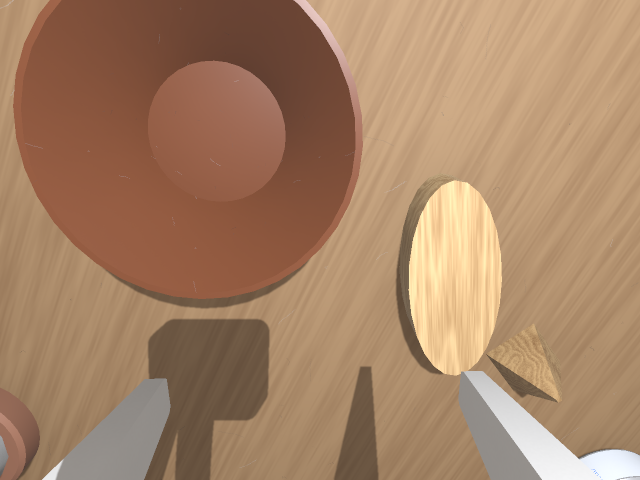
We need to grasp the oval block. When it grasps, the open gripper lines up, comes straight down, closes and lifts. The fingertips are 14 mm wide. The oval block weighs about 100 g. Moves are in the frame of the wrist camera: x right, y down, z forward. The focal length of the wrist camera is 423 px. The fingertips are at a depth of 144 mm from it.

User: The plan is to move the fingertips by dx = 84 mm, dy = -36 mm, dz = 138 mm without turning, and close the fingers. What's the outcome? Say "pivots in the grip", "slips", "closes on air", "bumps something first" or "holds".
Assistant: holds

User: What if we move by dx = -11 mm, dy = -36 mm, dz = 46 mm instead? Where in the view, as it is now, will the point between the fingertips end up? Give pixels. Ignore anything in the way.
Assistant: (291, 271)
